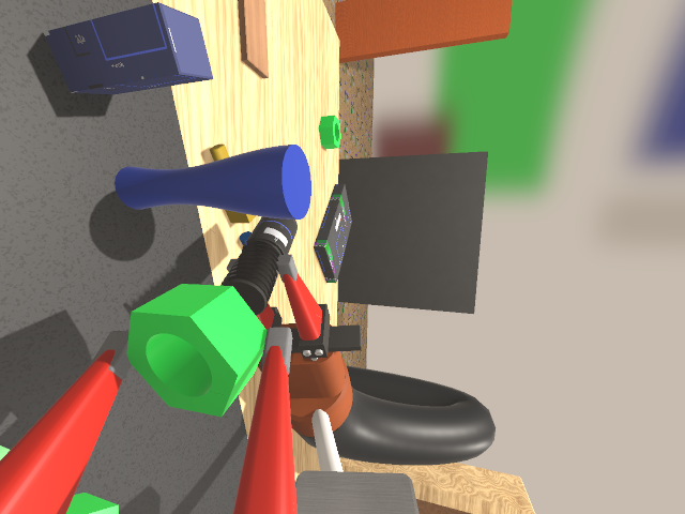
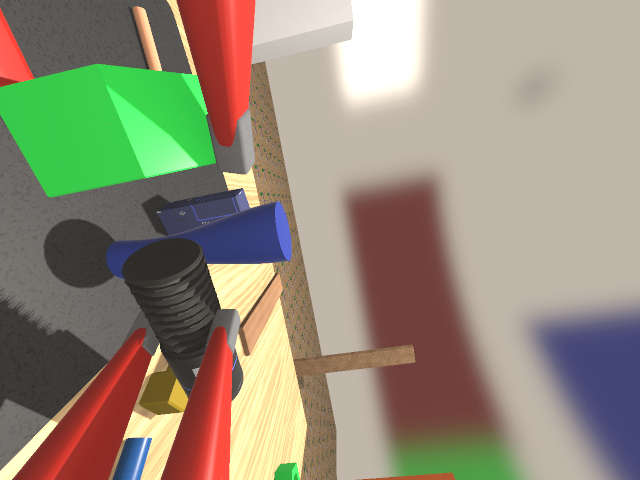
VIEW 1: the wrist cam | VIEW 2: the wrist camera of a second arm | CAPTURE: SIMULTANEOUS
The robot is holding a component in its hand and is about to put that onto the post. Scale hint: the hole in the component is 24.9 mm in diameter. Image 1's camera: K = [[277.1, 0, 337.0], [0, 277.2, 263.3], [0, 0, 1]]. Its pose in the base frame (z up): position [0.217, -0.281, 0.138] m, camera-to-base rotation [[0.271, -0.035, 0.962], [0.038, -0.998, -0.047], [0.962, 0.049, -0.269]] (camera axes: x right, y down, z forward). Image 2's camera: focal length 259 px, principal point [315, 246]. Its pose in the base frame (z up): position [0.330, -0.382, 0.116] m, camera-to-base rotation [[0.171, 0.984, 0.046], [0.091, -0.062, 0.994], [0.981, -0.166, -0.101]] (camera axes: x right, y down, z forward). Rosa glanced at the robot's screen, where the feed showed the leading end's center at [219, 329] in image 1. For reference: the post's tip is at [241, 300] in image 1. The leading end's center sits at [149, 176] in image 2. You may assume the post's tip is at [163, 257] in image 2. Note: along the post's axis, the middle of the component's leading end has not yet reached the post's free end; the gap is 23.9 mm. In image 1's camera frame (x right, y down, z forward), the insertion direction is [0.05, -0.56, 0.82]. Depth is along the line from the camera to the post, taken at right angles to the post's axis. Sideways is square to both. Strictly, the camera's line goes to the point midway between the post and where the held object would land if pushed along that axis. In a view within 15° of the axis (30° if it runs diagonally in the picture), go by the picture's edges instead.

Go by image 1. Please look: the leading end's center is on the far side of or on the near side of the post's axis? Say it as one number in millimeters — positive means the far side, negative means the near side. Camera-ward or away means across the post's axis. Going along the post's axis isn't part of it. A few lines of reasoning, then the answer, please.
Image 1: leading end at [219, 329], post at [241, 300]
Image 2: leading end at [149, 176], post at [163, 257]
Let g be the gap along the axis, d the offset away from image 1's camera, and s the offset to the right in image 1
s ≈ -2.5 mm
In image 1 it looks 13.4 mm out along the axis: 0.73 g + 0.69 d + 0.01 s = 13.4
In image 2 it looks 22.4 mm out along the axis: 0.85 g - 0.16 d - 0.51 s = 22.4
Solving: g = 23.8 mm, d = -5.7 mm
Answer: -5.7

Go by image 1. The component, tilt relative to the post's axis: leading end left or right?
right

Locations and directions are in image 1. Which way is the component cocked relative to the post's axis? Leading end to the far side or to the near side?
far side
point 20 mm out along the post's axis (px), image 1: [225, 333]
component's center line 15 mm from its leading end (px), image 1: [190, 355]
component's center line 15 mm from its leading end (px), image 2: [125, 118]
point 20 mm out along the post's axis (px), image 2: [138, 198]
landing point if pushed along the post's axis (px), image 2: [175, 246]
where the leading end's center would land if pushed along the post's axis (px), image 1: [240, 290]

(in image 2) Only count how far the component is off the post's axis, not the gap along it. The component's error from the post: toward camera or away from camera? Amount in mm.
Away from camera, 4.2 mm.

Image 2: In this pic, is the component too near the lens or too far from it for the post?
Too far
